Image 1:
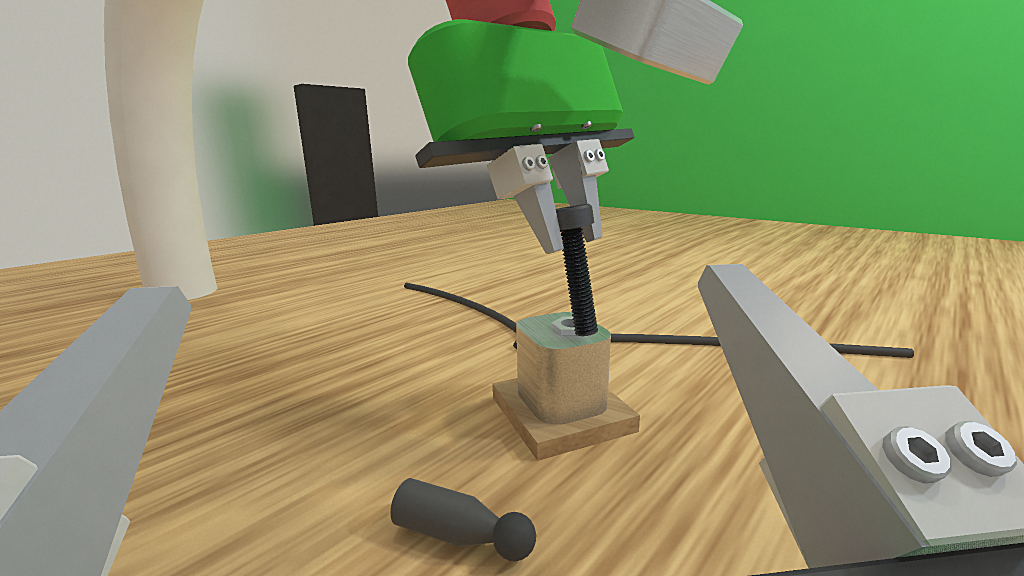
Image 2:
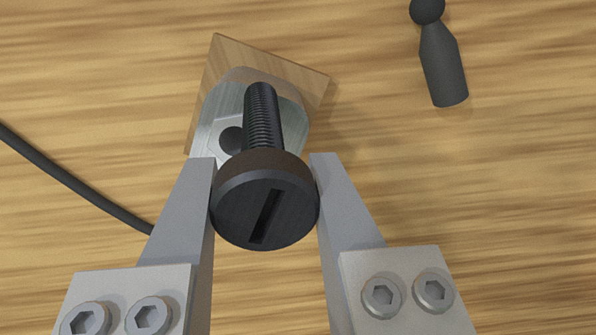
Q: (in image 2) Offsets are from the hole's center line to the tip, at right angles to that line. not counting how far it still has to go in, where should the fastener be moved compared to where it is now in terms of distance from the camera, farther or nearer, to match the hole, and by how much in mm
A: farther, 20.6 mm

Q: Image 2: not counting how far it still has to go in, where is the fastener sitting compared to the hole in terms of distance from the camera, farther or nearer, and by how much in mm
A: nearer, 20.6 mm

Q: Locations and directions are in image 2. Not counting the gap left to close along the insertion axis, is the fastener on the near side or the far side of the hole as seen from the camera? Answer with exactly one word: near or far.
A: near

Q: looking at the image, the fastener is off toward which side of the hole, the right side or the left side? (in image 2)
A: the right side

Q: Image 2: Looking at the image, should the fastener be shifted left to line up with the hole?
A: Yes

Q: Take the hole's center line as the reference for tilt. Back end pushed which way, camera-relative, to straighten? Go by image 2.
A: Toward the camera.

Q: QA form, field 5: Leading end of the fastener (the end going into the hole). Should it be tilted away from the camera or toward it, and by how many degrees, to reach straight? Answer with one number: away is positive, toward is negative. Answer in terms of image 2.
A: 9°

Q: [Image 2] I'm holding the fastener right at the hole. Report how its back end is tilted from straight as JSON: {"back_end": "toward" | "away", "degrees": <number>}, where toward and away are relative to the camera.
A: {"back_end": "away", "degrees": 9}

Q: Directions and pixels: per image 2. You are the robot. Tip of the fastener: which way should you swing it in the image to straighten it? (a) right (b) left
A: a

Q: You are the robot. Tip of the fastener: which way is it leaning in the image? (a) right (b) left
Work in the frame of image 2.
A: b
